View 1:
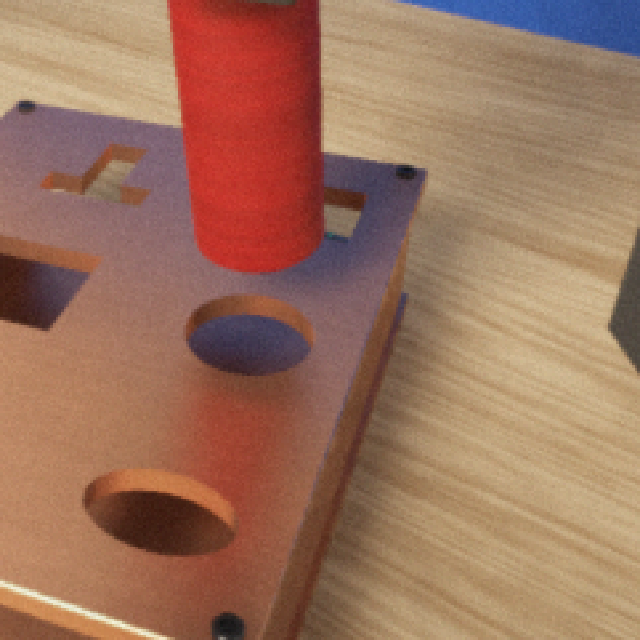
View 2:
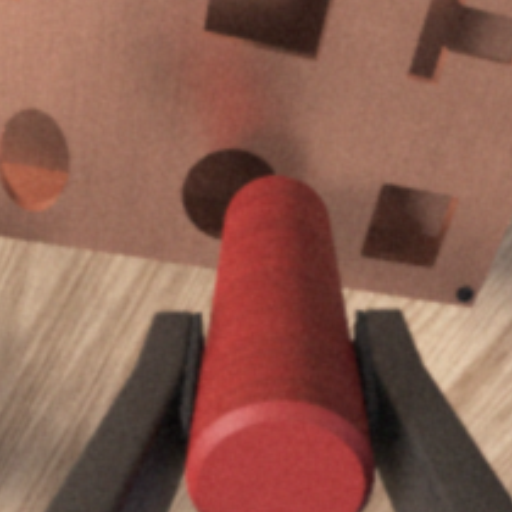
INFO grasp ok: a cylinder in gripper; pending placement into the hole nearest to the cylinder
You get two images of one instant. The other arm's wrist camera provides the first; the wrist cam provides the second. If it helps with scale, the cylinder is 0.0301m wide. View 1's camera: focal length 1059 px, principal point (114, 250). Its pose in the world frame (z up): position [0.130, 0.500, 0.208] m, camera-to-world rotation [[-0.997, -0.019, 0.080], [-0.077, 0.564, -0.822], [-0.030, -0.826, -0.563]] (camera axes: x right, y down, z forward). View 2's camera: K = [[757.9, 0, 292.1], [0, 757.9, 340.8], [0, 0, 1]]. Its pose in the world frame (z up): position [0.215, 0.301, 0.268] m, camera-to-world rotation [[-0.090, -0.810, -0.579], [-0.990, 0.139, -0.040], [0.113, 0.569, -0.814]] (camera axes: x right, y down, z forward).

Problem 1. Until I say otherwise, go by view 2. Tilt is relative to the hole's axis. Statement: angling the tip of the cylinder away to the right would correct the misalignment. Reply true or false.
false
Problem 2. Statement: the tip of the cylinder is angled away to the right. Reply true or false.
true
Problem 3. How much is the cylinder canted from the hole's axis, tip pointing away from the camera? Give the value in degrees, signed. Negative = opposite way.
6
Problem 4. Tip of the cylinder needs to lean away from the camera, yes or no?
No
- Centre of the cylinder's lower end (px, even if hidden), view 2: (277, 224)
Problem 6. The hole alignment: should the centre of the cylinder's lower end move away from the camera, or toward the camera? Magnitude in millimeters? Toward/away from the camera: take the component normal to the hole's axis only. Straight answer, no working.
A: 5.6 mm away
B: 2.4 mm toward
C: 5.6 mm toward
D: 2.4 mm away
B
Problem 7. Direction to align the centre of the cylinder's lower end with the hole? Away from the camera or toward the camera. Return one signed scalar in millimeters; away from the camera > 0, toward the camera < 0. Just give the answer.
-2.4
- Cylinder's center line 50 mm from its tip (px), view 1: (246, 45)
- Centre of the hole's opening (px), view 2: (231, 196)
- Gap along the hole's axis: 18.7 mm
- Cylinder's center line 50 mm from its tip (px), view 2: (278, 301)
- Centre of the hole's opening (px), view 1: (249, 333)
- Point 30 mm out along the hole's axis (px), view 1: (254, 225)
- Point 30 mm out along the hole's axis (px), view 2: (236, 241)
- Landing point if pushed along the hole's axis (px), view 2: (271, 197)
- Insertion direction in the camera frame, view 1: [0.03, 0.83, 0.56]
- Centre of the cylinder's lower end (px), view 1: (259, 237)
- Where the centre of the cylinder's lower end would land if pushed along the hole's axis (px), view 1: (255, 301)
